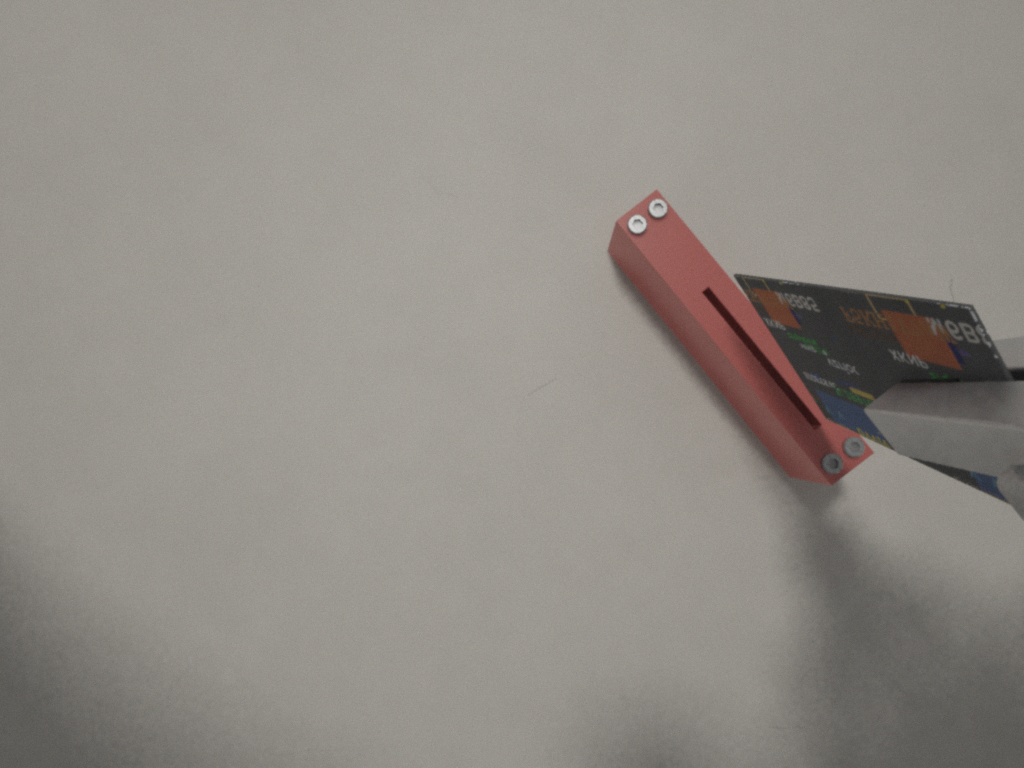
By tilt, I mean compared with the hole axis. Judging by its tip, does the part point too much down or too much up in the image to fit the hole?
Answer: up

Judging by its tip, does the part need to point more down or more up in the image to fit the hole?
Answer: down

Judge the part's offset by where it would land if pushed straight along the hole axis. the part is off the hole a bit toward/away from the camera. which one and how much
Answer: away, 1 mm

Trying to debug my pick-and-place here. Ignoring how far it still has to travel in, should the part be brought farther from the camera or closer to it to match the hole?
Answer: Closer

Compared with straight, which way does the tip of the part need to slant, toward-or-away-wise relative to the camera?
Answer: Away from the camera
